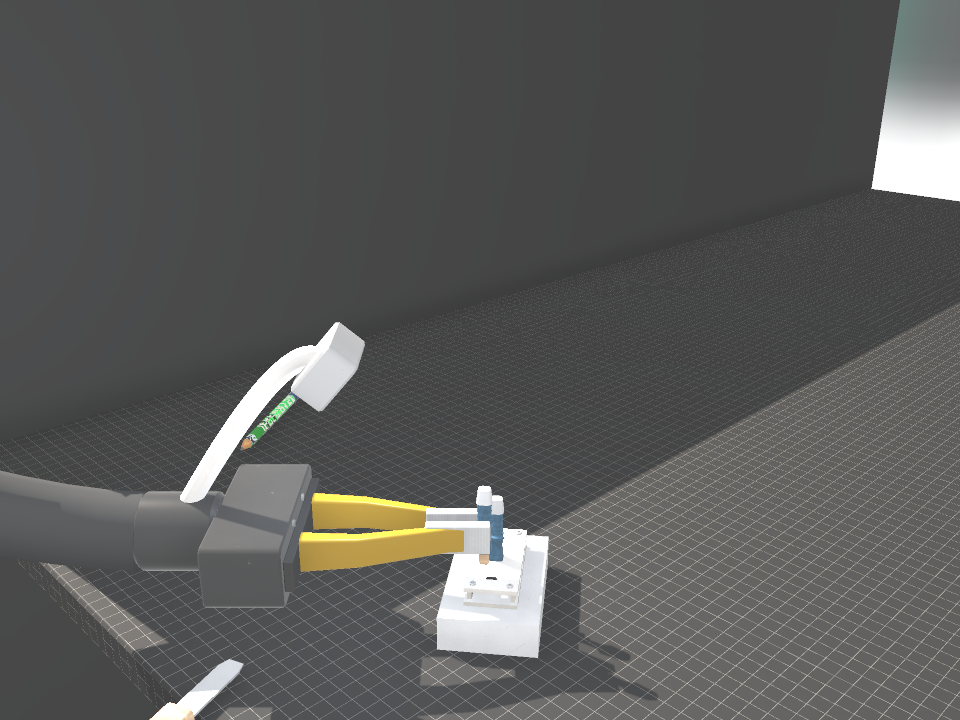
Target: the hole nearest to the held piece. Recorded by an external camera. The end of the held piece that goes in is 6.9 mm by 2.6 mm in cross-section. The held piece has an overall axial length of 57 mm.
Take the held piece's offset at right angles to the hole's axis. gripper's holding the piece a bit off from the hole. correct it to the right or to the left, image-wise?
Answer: to the right
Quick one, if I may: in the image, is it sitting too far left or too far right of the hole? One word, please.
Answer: left
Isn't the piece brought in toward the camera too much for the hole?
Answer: No
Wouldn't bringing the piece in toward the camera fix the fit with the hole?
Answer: Yes
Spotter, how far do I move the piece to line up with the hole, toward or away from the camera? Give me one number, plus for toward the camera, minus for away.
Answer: +3.6 mm
